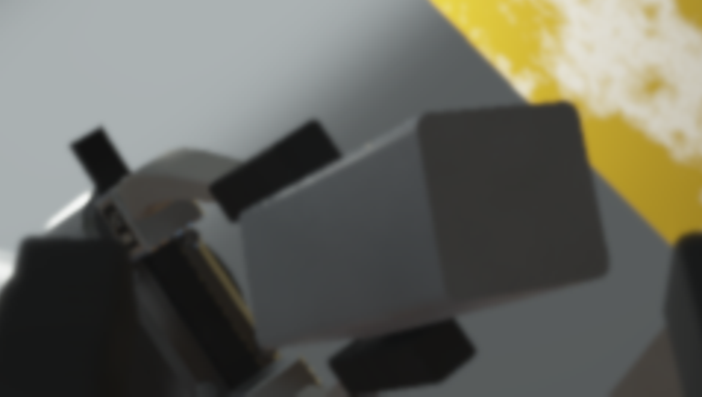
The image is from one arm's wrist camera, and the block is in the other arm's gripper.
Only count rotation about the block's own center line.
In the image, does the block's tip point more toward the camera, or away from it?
Toward

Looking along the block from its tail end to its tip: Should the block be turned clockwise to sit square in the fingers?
Yes
